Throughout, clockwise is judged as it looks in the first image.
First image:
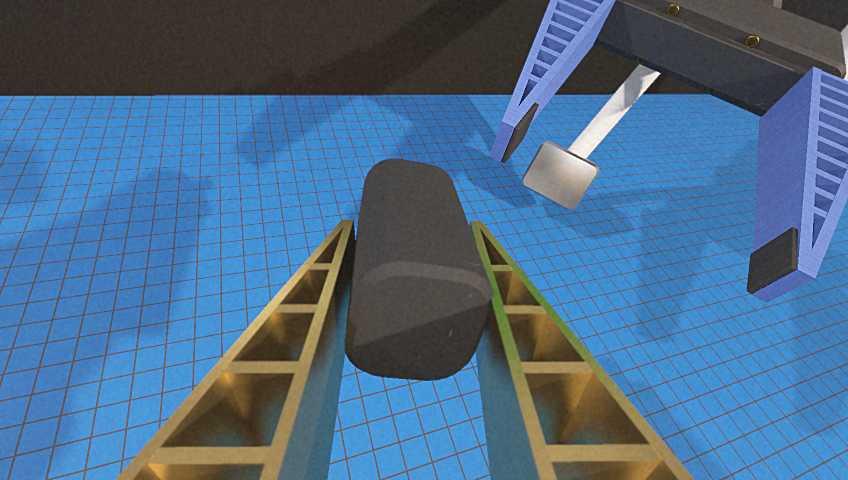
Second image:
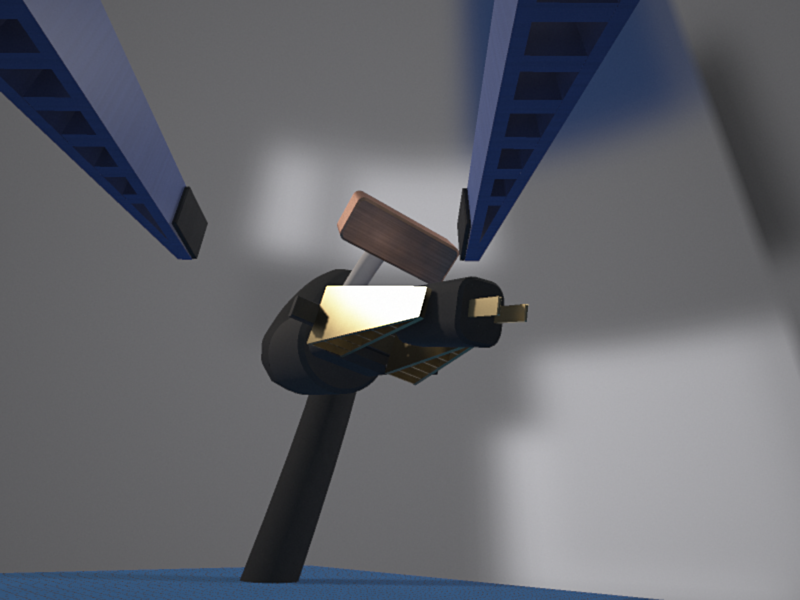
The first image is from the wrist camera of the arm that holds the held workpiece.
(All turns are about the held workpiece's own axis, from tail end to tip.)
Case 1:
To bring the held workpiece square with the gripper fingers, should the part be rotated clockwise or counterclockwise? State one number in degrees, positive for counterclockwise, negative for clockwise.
12

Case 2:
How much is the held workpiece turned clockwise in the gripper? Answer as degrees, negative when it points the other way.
12

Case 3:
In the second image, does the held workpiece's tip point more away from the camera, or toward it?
toward
